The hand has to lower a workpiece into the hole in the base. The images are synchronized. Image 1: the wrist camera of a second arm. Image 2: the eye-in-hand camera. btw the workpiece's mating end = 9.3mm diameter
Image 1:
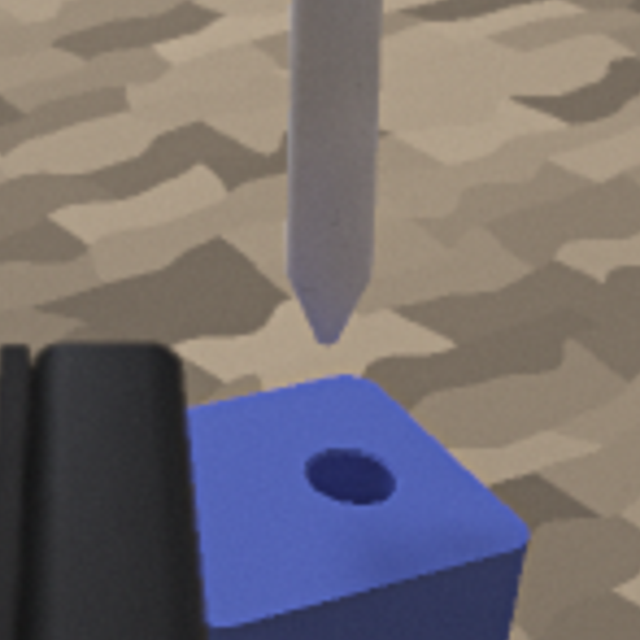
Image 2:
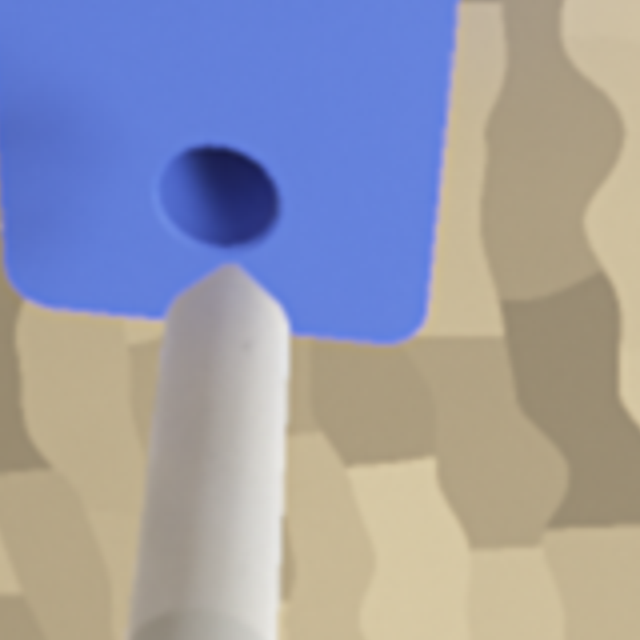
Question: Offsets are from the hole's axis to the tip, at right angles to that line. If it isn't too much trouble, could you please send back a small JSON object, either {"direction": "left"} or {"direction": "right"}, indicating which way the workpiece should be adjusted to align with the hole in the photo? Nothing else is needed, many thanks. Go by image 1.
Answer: {"direction": "right"}
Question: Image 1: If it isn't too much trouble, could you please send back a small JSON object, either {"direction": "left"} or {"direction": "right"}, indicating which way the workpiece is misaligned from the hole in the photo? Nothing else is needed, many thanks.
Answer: {"direction": "left"}
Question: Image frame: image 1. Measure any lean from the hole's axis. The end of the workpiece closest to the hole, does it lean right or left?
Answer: It leans right.
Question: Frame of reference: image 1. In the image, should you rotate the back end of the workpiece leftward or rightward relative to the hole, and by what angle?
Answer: Rightward, 6°
